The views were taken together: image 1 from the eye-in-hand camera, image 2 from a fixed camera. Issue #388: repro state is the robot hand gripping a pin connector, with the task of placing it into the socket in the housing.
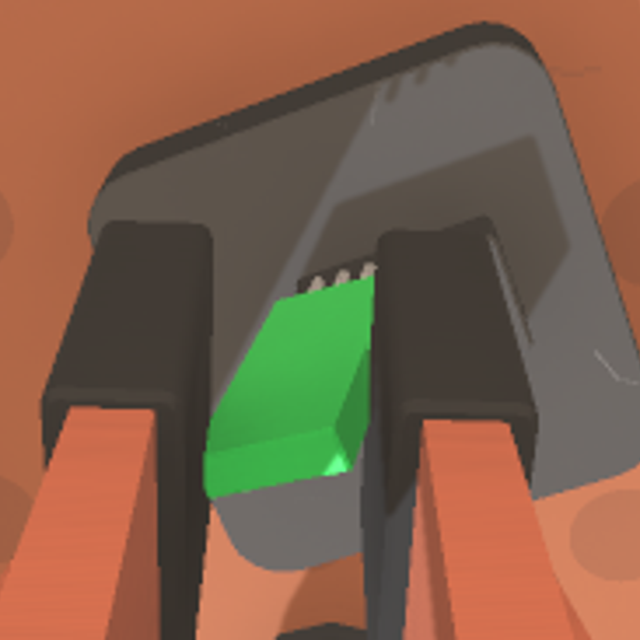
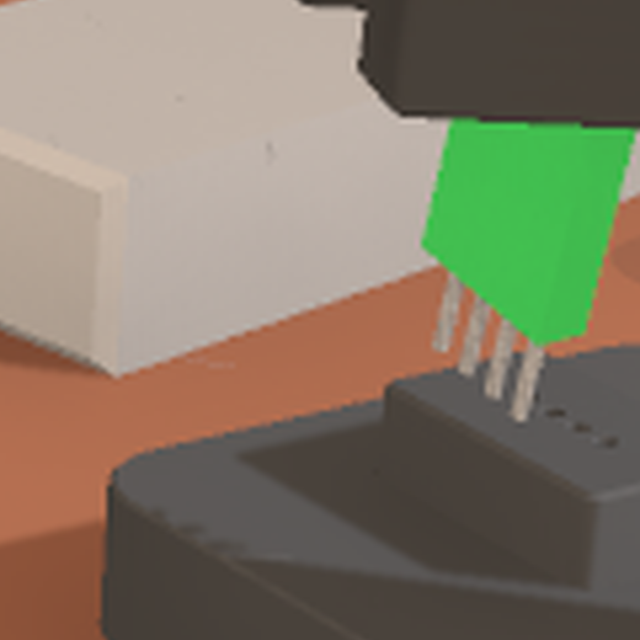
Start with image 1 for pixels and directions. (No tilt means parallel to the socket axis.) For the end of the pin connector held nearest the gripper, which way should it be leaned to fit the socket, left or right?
right
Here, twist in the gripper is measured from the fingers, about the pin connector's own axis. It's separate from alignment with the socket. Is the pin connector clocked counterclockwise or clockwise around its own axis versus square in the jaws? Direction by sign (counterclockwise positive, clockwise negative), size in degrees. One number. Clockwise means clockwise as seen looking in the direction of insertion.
24
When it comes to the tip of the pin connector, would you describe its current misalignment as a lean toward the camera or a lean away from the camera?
Toward
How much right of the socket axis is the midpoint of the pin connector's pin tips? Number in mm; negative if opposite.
-4.9
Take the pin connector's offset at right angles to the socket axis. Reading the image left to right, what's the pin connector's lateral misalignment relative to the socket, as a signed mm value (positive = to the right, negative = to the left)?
-4.9 mm
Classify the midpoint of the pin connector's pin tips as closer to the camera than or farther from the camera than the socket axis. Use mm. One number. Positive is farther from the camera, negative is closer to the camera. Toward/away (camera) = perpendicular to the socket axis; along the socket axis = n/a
-8.1
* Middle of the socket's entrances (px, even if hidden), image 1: (414, 327)
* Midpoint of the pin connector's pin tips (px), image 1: (357, 271)
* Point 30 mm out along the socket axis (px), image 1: (431, 493)
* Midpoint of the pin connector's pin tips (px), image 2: (479, 381)
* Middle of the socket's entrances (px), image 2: (564, 419)
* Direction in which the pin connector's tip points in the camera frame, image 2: [-0.21, 0.76, 0.61]
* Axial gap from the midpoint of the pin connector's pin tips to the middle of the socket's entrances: 5.0 mm
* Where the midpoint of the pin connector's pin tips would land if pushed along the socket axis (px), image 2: (472, 461)
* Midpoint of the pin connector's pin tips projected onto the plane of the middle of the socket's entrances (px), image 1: (357, 251)
